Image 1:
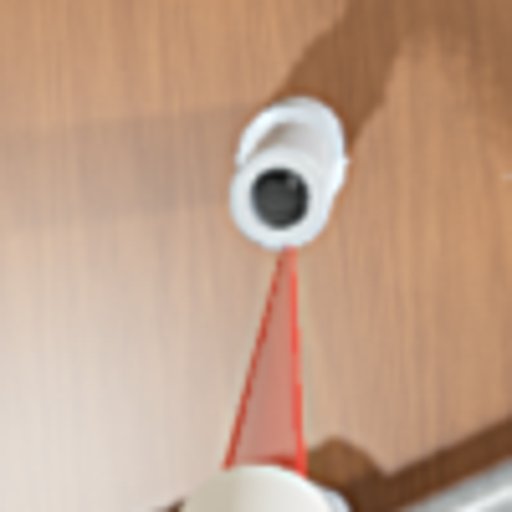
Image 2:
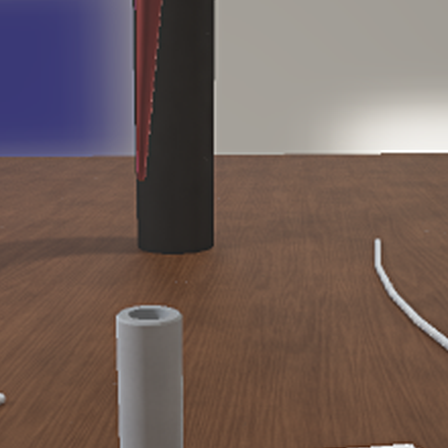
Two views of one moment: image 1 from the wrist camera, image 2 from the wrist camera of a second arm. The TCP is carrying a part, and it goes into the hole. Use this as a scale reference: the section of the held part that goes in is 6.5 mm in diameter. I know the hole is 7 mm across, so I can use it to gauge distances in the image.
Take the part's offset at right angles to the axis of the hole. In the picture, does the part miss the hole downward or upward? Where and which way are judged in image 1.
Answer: It misses downward in the picture.
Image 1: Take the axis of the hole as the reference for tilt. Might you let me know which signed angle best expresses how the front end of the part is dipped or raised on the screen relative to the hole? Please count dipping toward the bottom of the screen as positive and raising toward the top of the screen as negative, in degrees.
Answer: -12.4°
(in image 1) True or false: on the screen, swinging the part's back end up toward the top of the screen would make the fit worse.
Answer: False
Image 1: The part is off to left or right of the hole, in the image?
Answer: Right
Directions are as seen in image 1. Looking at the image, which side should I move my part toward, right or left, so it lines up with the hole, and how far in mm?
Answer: Left, 1.5 mm
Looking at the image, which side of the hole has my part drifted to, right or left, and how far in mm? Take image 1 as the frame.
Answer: Right, 1.5 mm
